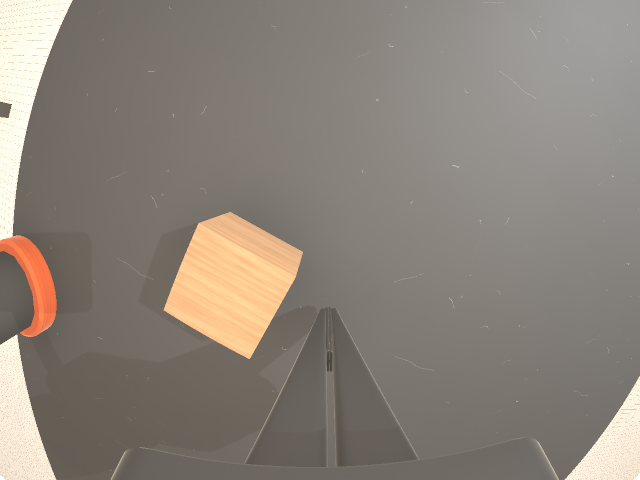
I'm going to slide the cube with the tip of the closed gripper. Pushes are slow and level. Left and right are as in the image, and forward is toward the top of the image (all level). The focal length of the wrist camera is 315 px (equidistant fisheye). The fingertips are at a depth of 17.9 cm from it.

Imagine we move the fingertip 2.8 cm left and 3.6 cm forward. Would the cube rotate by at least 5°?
Yes
